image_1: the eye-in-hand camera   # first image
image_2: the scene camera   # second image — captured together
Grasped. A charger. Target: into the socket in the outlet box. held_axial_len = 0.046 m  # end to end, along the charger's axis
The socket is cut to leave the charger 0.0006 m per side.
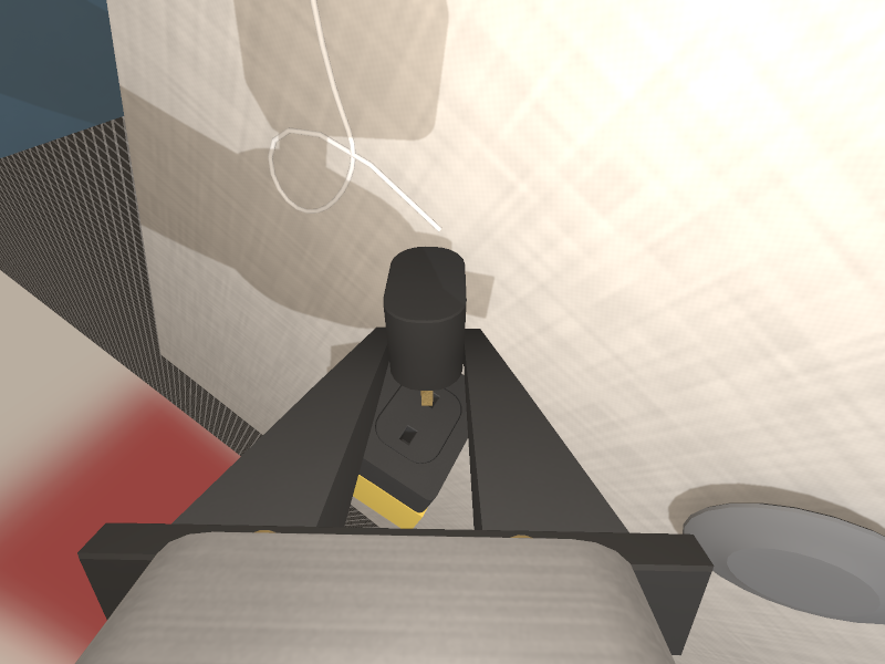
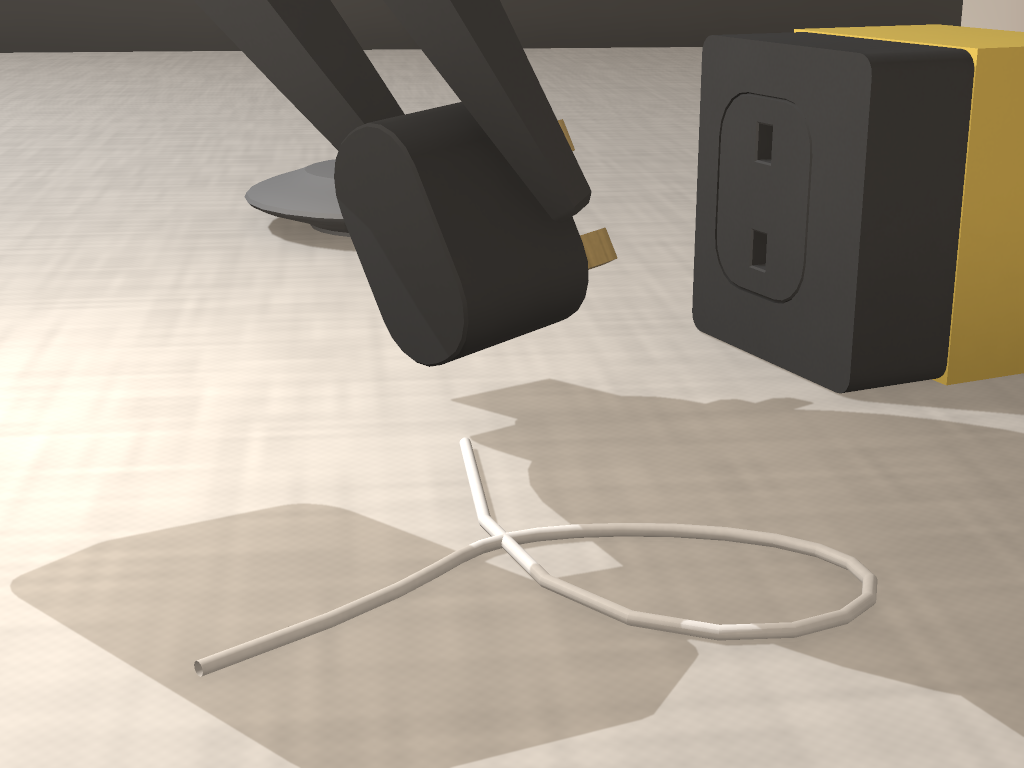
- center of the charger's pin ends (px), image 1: [428, 378]
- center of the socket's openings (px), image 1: [420, 416]
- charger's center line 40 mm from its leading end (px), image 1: [426, 294]
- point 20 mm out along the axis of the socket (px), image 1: [428, 397]
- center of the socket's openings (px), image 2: [760, 197]
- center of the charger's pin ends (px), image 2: [585, 191]
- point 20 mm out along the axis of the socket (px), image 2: [676, 204]
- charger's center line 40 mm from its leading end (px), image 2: [423, 239]
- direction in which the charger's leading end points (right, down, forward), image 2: [0.74, -0.29, 0.61]
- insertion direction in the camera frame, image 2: [0.91, -0.12, 0.40]
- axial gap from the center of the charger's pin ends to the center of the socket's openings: 42 mm
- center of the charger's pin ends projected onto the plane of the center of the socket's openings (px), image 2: [769, 176]
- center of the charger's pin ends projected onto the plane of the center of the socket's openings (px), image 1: [410, 421]

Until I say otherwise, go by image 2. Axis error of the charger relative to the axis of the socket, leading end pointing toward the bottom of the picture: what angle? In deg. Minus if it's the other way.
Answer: -9

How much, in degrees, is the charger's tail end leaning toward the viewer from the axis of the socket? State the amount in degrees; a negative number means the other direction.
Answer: 16

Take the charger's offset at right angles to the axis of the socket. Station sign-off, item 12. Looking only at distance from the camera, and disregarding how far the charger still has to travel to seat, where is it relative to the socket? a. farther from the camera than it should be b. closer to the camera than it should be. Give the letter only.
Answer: b

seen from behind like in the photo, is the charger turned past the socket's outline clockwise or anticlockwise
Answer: anticlockwise

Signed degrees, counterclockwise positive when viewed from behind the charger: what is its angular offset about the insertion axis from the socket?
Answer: +26
